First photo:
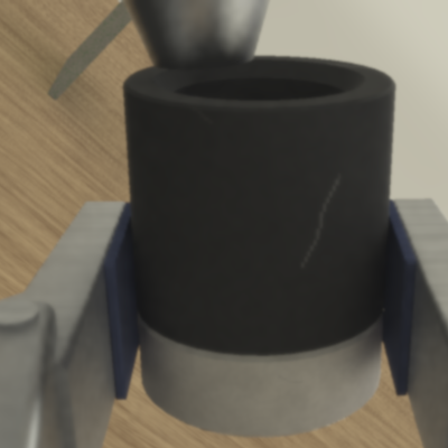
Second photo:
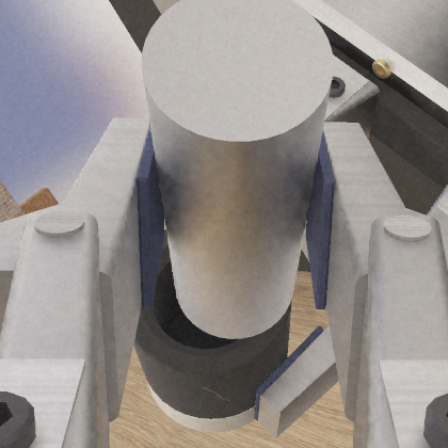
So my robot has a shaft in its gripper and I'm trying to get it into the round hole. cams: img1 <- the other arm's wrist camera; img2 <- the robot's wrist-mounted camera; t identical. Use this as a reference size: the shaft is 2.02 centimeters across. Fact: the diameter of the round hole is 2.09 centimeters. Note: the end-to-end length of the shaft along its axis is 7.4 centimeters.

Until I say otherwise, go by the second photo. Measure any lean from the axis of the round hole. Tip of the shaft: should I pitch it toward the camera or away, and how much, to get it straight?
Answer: Toward, 2.8°
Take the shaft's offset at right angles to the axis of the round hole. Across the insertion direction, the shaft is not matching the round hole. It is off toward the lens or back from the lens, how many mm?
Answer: Toward the lens, 5 mm.
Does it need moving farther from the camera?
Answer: Yes.
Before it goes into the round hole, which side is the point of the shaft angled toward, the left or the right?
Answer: It's angled toward the left.
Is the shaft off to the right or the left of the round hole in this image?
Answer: The right
